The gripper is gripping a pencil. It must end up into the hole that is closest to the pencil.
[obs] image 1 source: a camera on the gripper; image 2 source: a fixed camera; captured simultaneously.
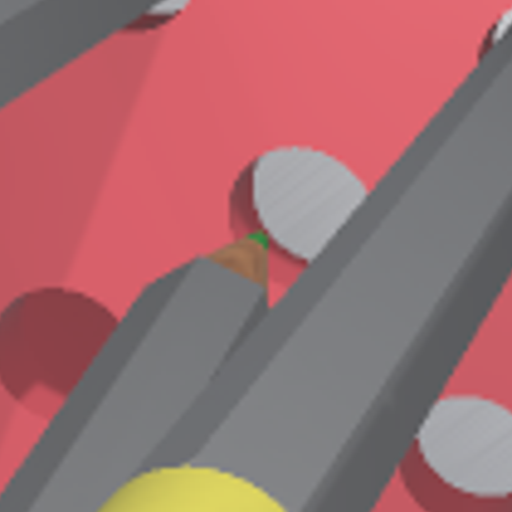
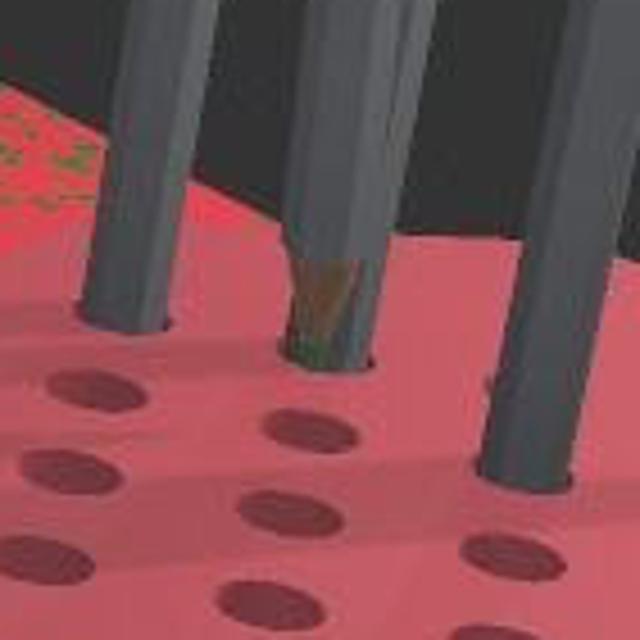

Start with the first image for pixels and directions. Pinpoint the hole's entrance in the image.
(302, 219)
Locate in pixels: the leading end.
(260, 237)
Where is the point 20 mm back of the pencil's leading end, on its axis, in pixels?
(183, 361)
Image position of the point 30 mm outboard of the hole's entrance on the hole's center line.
(181, 354)
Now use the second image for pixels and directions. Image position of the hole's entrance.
(308, 431)
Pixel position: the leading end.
(310, 370)
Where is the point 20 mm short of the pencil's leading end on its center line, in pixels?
(332, 188)
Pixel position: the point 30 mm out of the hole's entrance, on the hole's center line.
(360, 150)
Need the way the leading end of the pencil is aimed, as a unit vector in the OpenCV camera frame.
[-0.06, 0.88, 0.47]
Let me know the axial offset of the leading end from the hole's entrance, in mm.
6.0
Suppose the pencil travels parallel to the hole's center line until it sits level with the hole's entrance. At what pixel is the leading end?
(299, 425)
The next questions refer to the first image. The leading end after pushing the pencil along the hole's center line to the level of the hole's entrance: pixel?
(282, 213)
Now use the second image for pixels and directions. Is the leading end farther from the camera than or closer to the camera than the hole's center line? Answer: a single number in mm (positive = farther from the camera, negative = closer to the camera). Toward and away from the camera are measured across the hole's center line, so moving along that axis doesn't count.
1.1
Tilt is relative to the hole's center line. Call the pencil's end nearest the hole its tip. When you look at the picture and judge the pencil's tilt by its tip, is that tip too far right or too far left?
The tip is too far right.
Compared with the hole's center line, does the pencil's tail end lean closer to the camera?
yes
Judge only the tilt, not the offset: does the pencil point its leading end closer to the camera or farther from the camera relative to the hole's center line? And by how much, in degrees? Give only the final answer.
6 degrees farther
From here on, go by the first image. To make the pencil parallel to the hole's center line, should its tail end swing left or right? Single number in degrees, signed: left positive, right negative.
0
